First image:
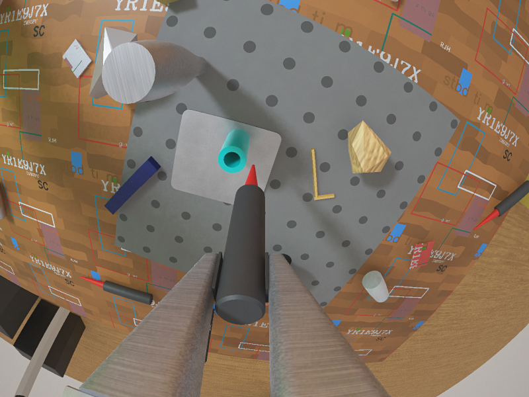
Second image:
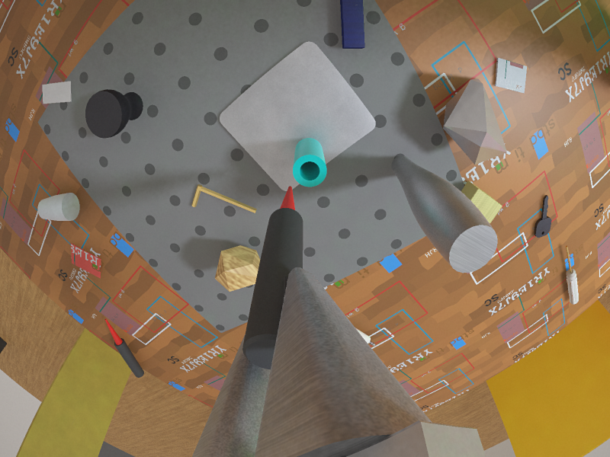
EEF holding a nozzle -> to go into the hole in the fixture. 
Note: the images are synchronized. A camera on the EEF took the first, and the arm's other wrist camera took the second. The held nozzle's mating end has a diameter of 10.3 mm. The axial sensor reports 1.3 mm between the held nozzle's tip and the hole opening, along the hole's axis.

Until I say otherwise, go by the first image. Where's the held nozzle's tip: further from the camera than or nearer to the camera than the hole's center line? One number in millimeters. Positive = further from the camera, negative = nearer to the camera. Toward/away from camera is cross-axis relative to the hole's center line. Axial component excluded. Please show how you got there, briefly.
The first image: tip at (253, 165), hole at (232, 159)
The second image: tip at (290, 187), hole at (309, 171)
Let g be the gap along the axis, d the offset away from the first image's camera, and s the offset to the right in the first image
s ≈ 15.5 mm
In the first image it looks -0.5 mm out along the axis: 0.38 g + 0.92 d - 0.1 s = -0.5
In the second image it looks 9.4 mm out along the axis: 0.32 g - 0.72 d + 0.61 s = 9.4
Solving: g = 1.2 mm, d = 0.6 mm
=> 0.6
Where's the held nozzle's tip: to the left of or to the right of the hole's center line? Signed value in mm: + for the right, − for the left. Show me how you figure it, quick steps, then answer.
Tip at (253, 165), hole at (232, 159)
Gap along the axis ≈ 1.3 mm
Pushed straight in, it lands at (253, 165)
Its miss has a component of 22.0 px to the right
Scale that way ≈ 1.42 px/mm
Offset = 22.0 / 1.42 = 15.5 mm
=> 15.5
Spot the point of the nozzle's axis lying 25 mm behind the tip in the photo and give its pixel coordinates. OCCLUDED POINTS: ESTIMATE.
(251, 181)
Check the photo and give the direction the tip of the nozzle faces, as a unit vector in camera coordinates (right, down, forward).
[0.00, -0.49, 0.87]
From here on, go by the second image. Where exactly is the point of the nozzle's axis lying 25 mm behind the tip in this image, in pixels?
(288, 205)
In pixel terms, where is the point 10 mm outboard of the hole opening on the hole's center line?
(310, 176)
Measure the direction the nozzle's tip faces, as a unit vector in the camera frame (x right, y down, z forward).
[0.00, -0.49, 0.87]
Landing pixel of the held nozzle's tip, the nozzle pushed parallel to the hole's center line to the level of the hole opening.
(290, 186)
